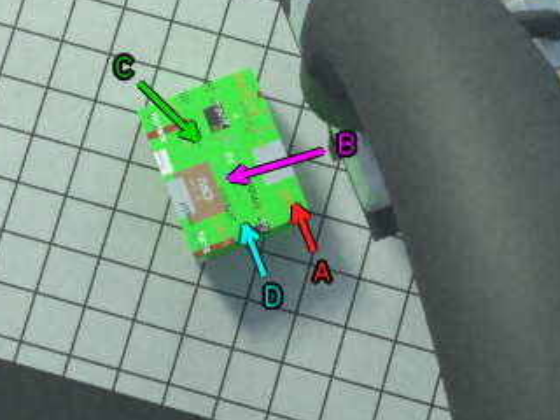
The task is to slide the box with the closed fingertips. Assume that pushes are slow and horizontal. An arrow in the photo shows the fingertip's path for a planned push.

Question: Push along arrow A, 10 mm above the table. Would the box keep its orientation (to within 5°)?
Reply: No.
